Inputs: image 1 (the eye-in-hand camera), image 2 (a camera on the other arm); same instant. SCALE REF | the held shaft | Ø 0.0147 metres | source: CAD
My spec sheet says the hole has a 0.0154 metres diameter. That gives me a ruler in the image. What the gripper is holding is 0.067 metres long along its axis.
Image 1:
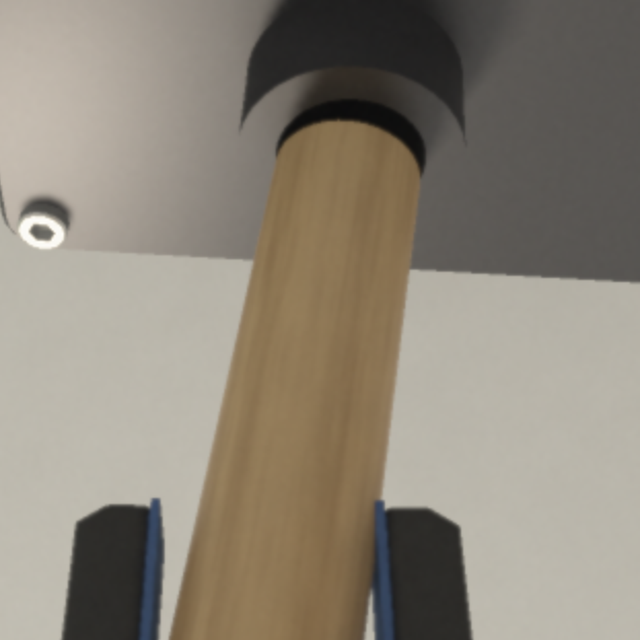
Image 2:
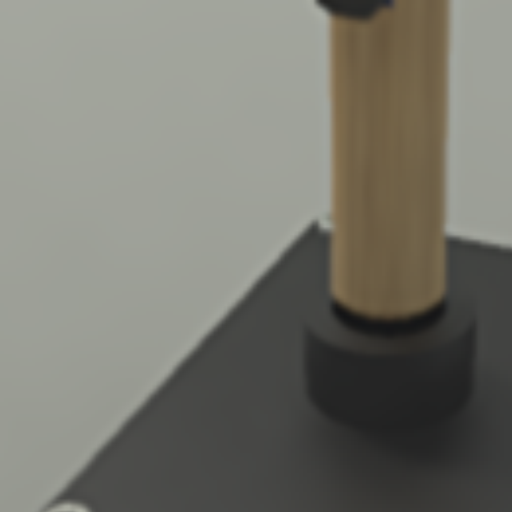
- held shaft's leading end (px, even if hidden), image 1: (348, 166)
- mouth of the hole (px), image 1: (350, 157)
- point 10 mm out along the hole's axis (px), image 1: (347, 226)
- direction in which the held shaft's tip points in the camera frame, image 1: [0.17, -0.75, 0.64]
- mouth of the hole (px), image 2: (389, 306)
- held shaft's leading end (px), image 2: (388, 297)
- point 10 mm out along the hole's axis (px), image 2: (388, 240)
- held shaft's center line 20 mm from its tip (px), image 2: (389, 154)
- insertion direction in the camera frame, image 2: [-0.01, 0.83, 0.56]
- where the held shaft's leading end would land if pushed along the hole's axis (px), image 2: (388, 305)
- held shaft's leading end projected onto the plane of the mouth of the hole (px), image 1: (349, 158)
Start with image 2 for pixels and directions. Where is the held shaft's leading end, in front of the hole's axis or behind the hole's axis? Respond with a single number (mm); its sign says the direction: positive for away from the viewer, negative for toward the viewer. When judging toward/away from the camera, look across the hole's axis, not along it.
0
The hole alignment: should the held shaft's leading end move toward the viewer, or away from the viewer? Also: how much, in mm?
0 mm
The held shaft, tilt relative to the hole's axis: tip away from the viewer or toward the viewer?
toward
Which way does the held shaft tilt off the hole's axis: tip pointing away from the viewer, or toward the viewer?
toward
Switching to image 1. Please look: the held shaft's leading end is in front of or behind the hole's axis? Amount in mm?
0 mm
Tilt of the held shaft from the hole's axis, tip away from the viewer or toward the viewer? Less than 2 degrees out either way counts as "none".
none
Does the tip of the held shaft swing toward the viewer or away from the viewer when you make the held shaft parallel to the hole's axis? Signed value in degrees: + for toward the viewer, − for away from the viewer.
-1
